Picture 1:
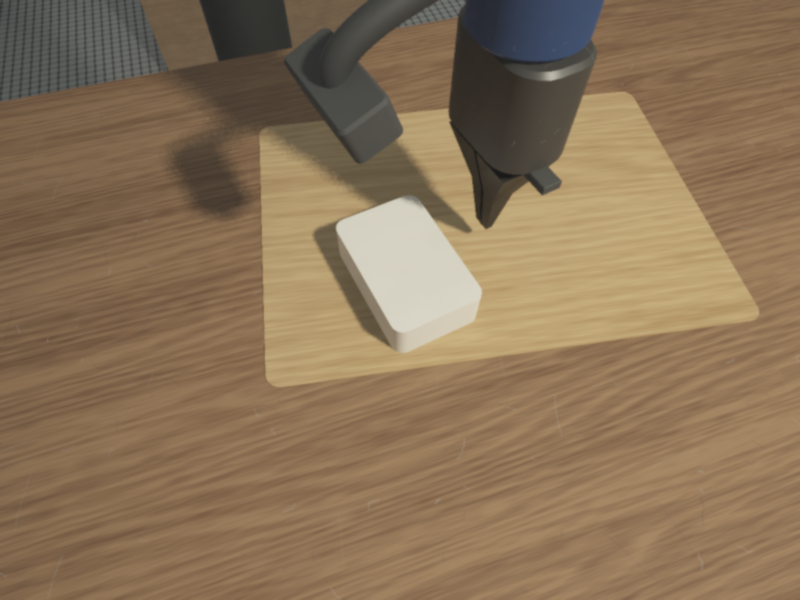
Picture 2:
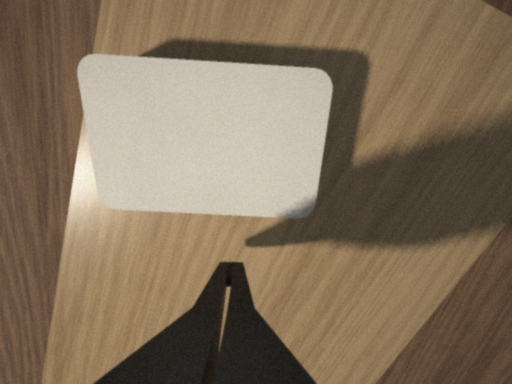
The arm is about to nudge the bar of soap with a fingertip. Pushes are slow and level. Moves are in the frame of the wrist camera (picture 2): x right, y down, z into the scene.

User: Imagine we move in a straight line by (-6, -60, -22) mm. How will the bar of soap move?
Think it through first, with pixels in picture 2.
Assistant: The push goes from (231, 264) to (212, 144).
In picture 2, it goes mostly up.
The center of mass is at (212, 139).
The push's line passes through the center of mass.
Pushing up, through the center of mass, slides it with almost no turn.
Answer: It slides along with almost no turn.

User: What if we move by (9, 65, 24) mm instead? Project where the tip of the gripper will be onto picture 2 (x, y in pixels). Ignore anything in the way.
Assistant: (249, 358)

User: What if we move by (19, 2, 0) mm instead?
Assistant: (268, 268)

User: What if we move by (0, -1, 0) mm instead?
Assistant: (231, 262)

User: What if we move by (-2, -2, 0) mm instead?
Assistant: (227, 261)
